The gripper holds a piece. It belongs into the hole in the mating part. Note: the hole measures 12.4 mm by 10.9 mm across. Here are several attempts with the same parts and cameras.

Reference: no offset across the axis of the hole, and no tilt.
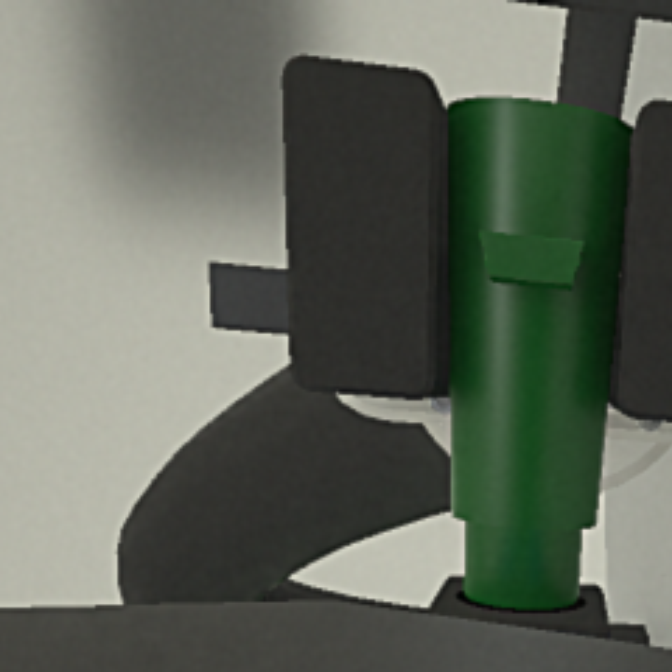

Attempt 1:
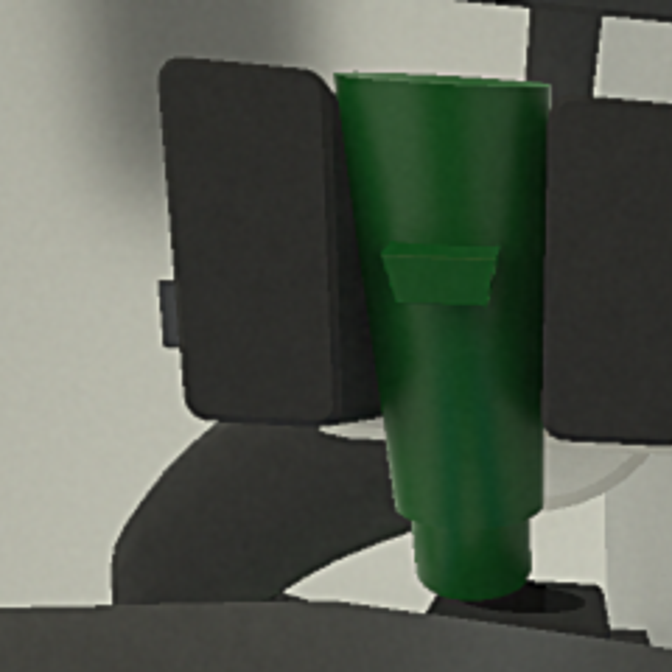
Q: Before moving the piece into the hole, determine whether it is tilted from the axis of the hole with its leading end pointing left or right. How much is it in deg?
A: Right, 4°
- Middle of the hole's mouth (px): (521, 598)
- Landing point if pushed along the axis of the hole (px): (474, 591)
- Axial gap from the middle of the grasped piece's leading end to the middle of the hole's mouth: 1.5 mm

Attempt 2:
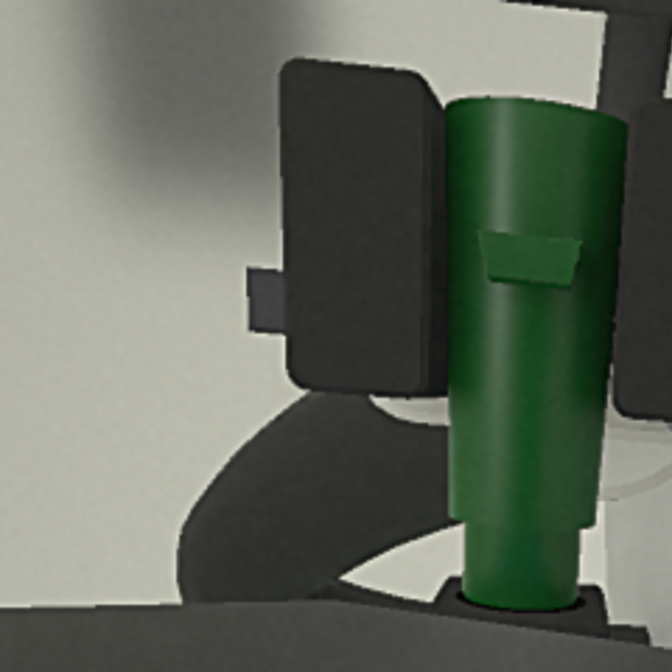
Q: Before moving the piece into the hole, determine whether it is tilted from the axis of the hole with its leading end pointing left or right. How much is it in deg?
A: 0°
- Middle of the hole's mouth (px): (521, 598)
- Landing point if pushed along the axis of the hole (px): (520, 598)
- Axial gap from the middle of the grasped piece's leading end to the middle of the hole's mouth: 0.2 mm

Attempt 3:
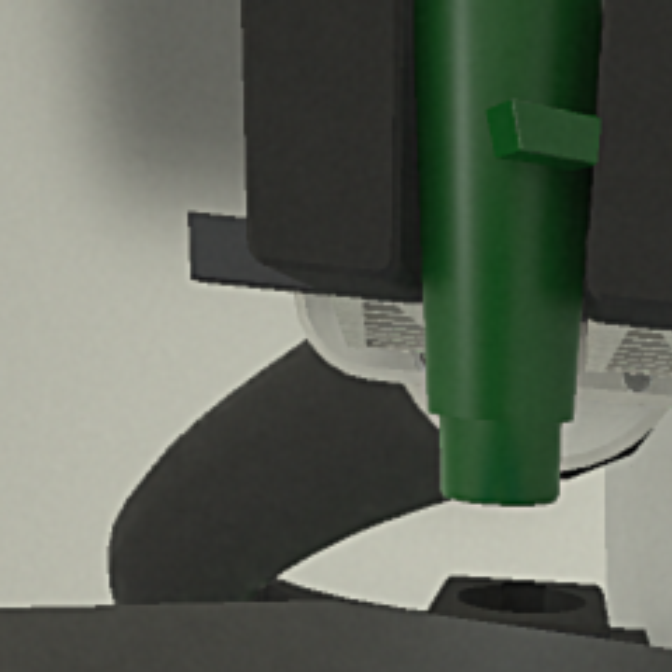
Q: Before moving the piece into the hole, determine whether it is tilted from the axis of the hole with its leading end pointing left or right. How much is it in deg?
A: Right, 1°
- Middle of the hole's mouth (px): (521, 598)
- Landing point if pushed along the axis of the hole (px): (497, 596)
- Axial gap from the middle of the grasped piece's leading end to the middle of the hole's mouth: 8.2 mm

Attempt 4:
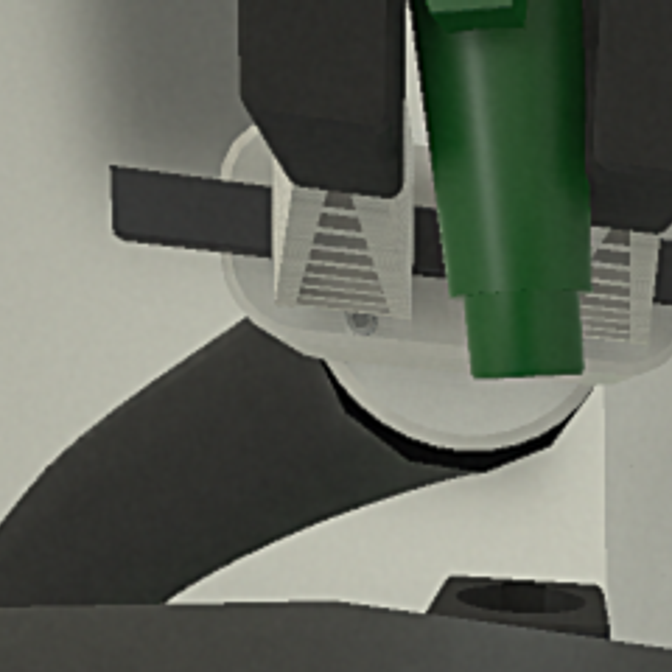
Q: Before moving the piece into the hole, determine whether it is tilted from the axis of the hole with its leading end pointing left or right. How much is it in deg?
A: Right, 8°
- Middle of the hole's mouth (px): (521, 598)
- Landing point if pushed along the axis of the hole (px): (520, 584)
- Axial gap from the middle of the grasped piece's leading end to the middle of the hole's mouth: 17.7 mm

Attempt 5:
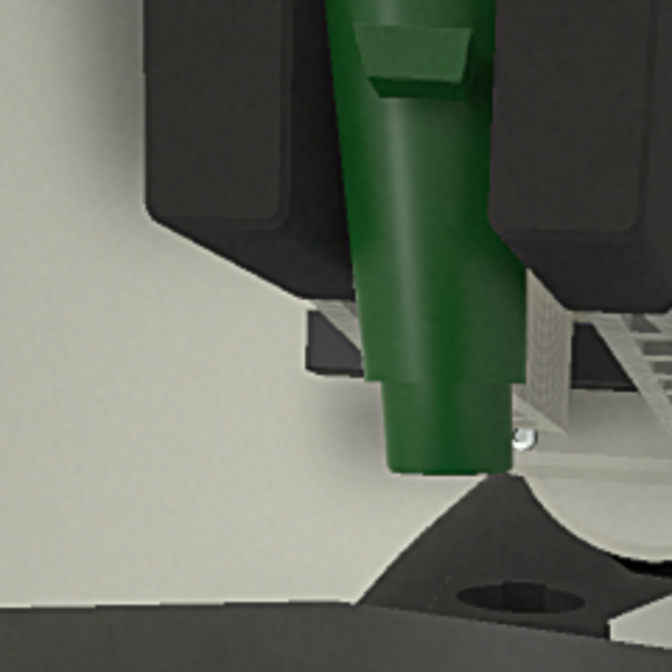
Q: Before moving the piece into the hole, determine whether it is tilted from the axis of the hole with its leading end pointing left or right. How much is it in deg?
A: Right, 4°
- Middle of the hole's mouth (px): (521, 598)
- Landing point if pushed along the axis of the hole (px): (448, 604)
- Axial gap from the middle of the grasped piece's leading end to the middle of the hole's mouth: 10.4 mm

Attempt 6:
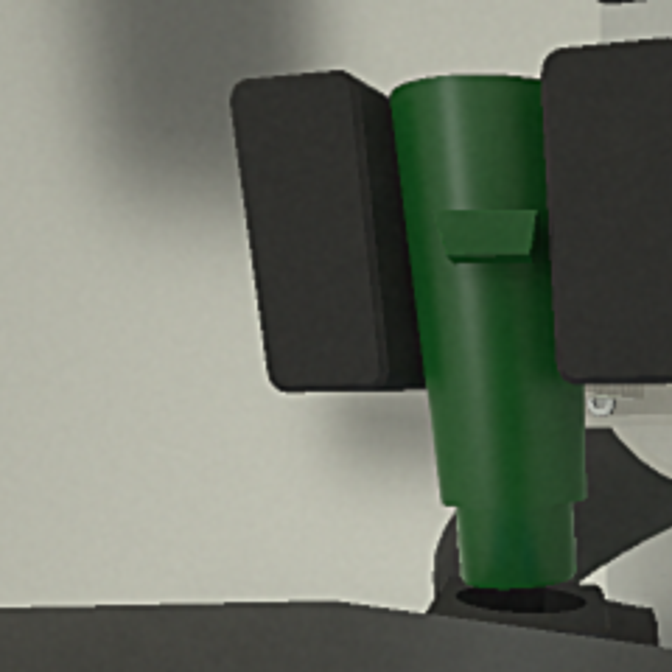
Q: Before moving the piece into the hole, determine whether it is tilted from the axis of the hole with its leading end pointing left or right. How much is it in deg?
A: Right, 6°
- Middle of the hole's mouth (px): (521, 598)
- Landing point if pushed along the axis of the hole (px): (518, 597)
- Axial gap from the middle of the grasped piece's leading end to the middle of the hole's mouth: 1.6 mm

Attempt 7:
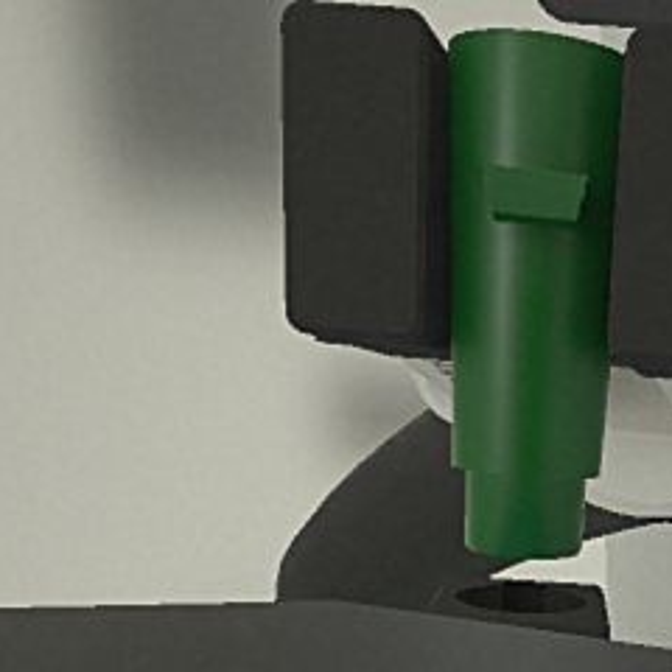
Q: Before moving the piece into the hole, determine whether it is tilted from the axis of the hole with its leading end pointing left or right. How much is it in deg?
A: 0°
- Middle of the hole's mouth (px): (521, 598)
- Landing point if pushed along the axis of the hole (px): (521, 598)
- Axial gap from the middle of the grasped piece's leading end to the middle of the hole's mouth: 4.1 mm
